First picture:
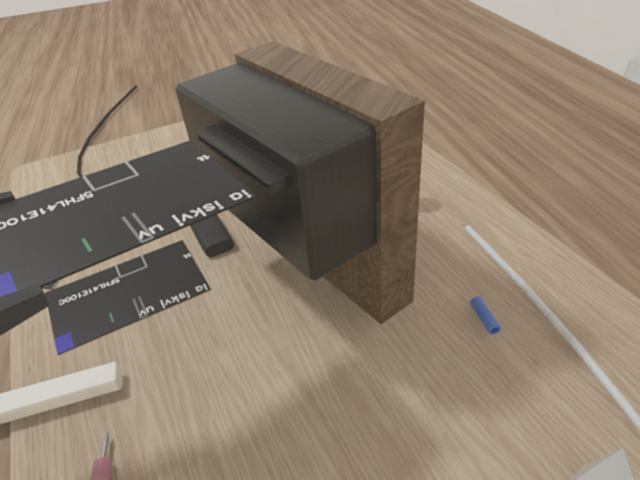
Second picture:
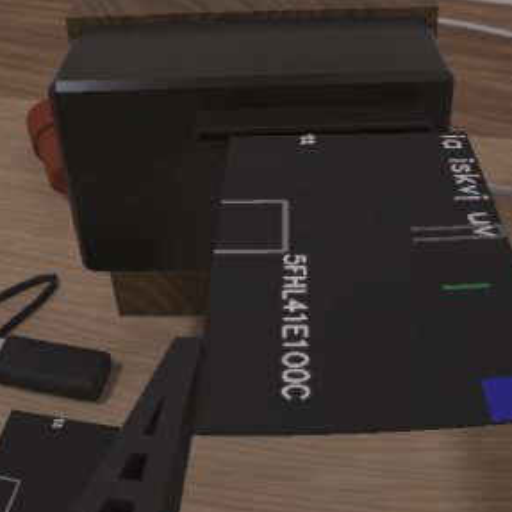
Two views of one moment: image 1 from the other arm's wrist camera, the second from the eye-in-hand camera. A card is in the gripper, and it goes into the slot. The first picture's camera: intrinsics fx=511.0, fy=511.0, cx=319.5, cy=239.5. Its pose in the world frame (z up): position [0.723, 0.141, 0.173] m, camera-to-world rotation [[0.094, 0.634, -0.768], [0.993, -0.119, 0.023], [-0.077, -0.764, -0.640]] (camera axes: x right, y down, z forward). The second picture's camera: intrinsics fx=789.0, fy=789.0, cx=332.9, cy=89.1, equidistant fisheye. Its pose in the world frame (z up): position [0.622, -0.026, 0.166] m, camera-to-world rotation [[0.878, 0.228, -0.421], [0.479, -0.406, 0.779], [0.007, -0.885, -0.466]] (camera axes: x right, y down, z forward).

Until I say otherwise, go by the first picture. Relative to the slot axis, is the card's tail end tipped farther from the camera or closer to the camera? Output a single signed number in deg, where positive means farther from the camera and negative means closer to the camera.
0
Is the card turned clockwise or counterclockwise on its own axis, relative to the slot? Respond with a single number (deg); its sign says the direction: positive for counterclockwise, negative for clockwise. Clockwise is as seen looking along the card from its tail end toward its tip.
0
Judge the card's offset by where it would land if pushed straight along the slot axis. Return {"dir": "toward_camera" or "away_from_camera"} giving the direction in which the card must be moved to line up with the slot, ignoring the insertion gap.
{"dir": "away_from_camera"}
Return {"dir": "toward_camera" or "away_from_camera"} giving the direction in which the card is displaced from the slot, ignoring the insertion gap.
{"dir": "toward_camera"}
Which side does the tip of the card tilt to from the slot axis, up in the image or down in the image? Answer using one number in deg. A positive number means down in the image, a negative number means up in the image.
3
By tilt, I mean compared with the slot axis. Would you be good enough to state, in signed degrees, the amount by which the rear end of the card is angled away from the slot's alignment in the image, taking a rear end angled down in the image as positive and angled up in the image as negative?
-3°
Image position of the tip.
(220, 166)
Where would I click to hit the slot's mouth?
(230, 160)
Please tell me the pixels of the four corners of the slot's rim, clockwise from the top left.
(198, 135), (267, 185), (268, 189), (199, 139)
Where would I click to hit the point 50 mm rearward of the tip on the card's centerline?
(88, 215)
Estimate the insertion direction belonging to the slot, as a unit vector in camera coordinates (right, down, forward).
[0.78, -0.45, 0.44]
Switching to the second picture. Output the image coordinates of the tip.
(349, 135)
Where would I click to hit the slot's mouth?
(314, 134)
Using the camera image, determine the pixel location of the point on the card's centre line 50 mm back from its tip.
(367, 273)
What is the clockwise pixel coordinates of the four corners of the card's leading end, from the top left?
(236, 135), (459, 131), (459, 135), (236, 139)
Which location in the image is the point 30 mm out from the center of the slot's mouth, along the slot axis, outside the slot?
(322, 209)
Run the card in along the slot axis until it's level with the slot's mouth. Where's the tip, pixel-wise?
(346, 118)
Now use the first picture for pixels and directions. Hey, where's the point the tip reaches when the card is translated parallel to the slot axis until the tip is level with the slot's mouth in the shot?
(238, 158)
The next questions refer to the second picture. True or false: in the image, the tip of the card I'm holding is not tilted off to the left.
True
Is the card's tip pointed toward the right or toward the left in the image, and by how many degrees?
Toward the right, 2°
